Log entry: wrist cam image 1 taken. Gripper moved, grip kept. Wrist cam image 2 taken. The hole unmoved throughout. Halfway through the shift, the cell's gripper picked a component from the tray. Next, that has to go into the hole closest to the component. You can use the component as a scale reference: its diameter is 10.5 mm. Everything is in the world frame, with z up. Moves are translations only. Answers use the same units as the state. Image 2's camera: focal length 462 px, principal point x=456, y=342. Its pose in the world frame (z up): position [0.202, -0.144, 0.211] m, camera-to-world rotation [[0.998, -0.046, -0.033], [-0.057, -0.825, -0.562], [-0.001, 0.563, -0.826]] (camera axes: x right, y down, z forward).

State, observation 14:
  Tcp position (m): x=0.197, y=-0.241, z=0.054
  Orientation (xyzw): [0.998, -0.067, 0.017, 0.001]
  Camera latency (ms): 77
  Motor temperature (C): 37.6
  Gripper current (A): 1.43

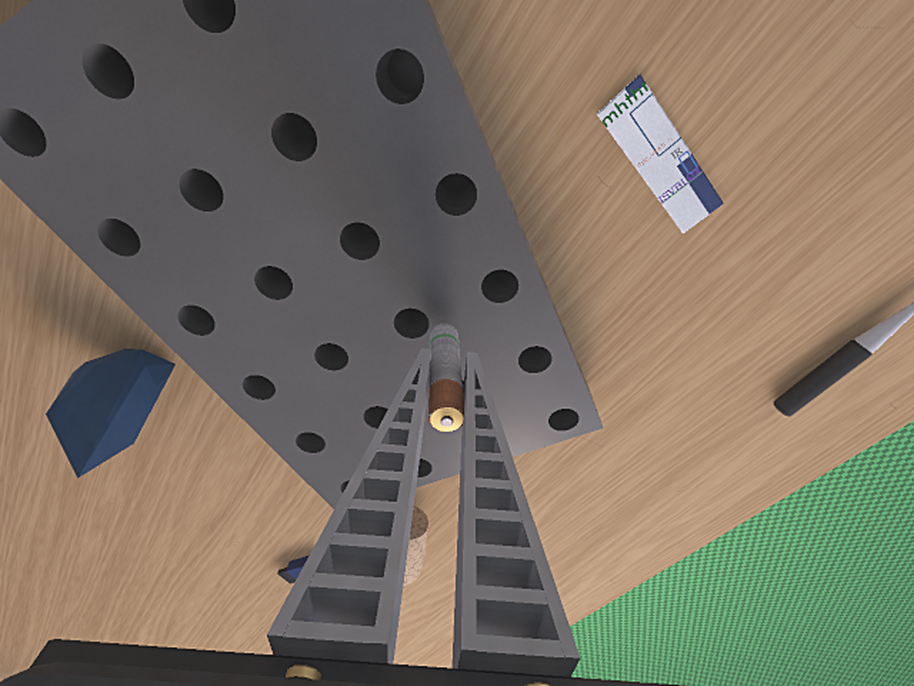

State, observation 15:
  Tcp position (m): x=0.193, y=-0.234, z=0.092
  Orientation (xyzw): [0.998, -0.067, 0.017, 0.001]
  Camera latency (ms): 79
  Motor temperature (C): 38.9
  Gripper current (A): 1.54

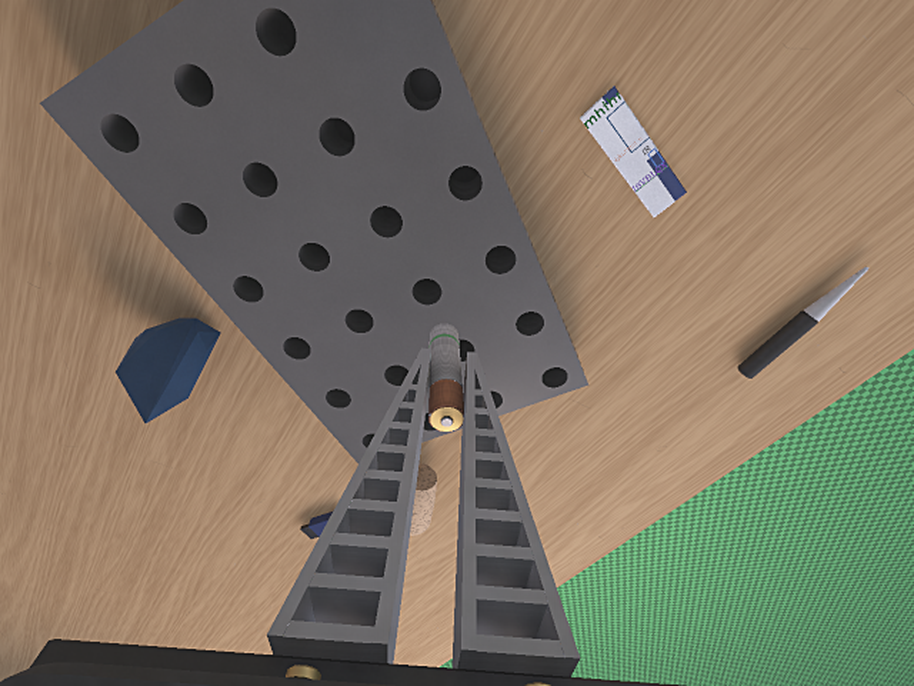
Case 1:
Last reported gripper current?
1.54 A
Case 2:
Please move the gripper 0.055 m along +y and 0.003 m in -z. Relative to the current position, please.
x=0.000, y=0.055, z=-0.003
